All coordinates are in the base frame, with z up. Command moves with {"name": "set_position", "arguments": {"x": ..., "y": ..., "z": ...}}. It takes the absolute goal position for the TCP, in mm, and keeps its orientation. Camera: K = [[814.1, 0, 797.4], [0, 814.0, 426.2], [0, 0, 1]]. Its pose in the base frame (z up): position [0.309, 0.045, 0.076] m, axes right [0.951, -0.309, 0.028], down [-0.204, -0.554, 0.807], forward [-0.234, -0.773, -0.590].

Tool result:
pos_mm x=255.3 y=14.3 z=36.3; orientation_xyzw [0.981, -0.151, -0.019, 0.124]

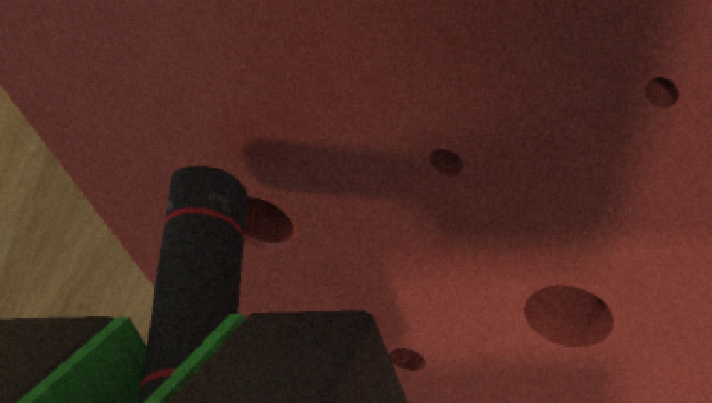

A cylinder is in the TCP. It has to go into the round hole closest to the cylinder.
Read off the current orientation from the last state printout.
[0.981, -0.151, -0.019, 0.124]
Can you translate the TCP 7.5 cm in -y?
{"name": "set_position", "arguments": {"x": 255.3, "y": -60.7, "z": 36.3}}
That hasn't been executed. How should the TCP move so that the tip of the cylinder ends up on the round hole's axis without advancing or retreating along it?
{"name": "set_position", "arguments": {"x": 252.8, "y": 8.4, "z": 36.3}}
